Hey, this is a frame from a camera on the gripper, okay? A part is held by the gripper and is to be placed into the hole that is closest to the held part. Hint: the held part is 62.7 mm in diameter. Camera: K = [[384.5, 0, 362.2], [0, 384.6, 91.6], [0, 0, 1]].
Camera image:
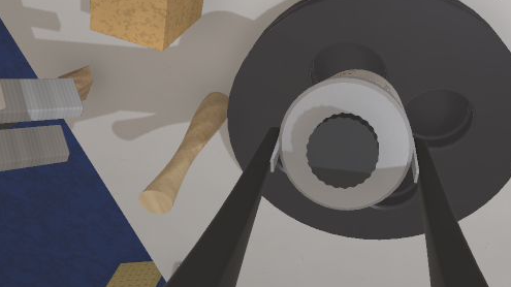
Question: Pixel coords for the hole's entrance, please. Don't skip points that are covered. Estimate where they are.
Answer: (348, 79)

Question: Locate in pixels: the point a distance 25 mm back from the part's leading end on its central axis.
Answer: (354, 121)

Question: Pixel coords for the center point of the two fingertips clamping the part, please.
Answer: (347, 136)

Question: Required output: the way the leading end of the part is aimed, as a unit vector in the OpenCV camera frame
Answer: [0.05, -0.10, 0.99]

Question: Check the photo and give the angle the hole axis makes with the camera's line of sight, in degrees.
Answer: 28.8

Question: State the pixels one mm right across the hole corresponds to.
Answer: 1.2

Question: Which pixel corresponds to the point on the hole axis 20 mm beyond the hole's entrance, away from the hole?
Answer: (346, 91)

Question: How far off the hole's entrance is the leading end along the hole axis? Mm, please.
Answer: 68.7 mm

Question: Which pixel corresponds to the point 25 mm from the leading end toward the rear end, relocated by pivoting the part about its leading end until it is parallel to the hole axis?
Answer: (355, 137)

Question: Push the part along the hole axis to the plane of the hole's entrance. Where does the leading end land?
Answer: (359, 69)

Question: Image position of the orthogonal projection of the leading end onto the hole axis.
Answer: (343, 126)

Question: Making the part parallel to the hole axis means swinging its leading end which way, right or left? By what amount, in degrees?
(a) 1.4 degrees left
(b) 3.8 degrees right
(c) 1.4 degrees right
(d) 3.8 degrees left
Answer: d

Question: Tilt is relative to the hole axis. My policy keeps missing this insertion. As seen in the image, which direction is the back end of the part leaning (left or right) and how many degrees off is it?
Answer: Left, 3.8 degrees

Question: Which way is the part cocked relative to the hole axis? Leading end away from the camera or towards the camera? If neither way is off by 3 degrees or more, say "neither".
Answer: away

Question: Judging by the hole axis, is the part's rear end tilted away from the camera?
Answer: no

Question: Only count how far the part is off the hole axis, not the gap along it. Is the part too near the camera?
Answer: Yes

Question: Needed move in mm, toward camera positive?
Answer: -10.5 mm
